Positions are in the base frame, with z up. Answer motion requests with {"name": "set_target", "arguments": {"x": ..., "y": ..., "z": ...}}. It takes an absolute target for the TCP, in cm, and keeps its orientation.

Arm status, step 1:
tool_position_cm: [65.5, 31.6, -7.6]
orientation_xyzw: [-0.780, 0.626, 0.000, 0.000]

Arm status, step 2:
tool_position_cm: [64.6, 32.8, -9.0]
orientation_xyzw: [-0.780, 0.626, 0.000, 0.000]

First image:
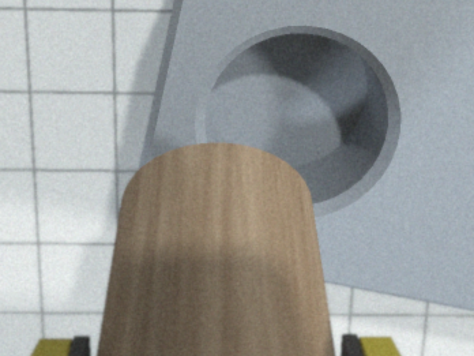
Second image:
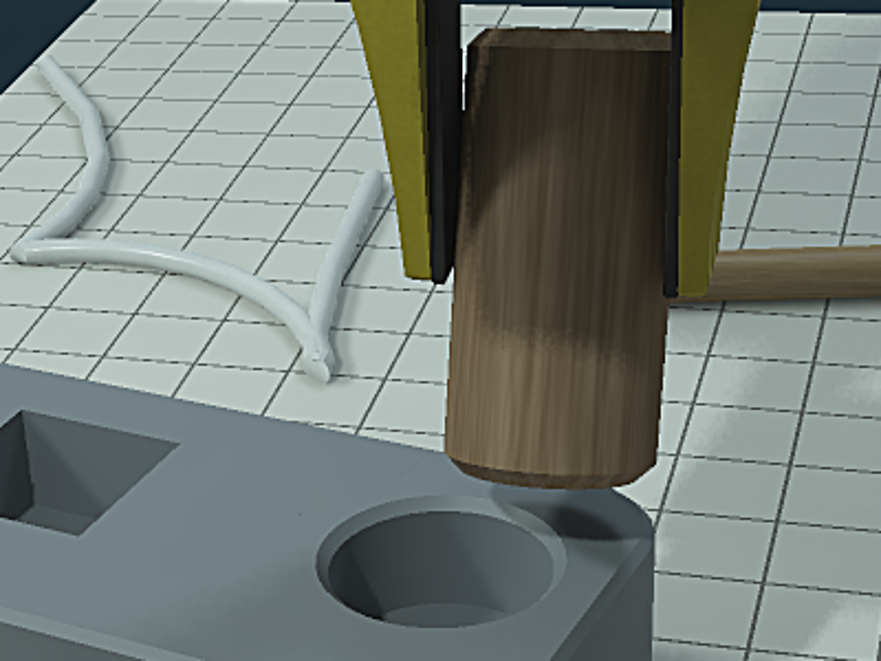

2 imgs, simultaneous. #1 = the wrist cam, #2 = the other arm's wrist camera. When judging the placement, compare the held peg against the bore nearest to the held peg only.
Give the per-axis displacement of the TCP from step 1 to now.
[-0.9, 1.2, -1.4]

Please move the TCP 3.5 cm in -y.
{"name": "set_target", "arguments": {"x": 64.6, "y": 29.3, "z": -9.0}}

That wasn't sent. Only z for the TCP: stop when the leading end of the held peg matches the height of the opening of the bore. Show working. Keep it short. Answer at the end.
Now at [64.6, 32.8, -9.0]
Move by [0.0, 0.0, -0.9]
x: 64.6 + 0.0 = 64.6
y: 32.8 + 0.0 = 32.8
z: -9.0 - 0.9 = -9.9
Final answer: {"name": "set_target", "arguments": {"x": 64.6, "y": 32.8, "z": -9.9}}
